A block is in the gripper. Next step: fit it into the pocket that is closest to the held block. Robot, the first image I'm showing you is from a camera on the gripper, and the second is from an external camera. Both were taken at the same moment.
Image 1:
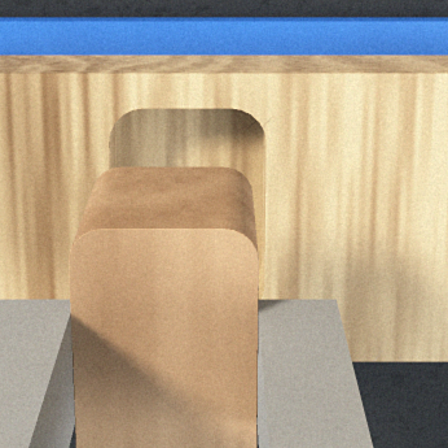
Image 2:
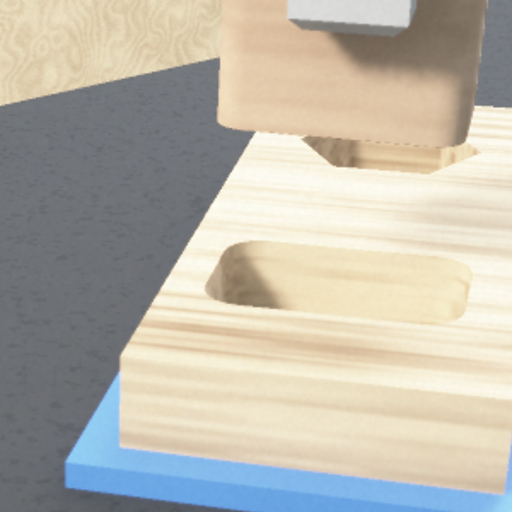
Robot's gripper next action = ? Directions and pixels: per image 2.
It's lined up and straight, so push it straight in.
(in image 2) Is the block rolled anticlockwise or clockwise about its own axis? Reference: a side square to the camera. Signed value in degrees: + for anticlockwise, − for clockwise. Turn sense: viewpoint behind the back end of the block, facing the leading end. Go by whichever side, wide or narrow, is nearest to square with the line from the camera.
-6
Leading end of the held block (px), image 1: (173,279)
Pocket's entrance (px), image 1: (188,215)
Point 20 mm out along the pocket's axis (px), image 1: (184,260)
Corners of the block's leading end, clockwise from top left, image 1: (91,166), (253,166), (251,385), (98,385)
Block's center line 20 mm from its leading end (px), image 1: (166,344)
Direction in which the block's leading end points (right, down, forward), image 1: [0.00, -0.23, 0.97]
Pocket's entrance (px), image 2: (339,279)
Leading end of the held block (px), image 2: (346,114)
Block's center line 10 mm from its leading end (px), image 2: (352,50)
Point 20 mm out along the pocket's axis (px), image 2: (348,163)
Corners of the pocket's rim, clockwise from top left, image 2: (231,237), (475,259), (462,328), (196,301)
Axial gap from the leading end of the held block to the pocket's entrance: 28.3 mm
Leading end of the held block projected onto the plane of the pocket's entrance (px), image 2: (334,282)
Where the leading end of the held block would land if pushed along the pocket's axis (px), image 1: (180,212)
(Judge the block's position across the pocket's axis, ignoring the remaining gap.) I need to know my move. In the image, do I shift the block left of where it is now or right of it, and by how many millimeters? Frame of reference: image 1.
Right of it, 1.5 mm
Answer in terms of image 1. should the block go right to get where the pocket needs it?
yes
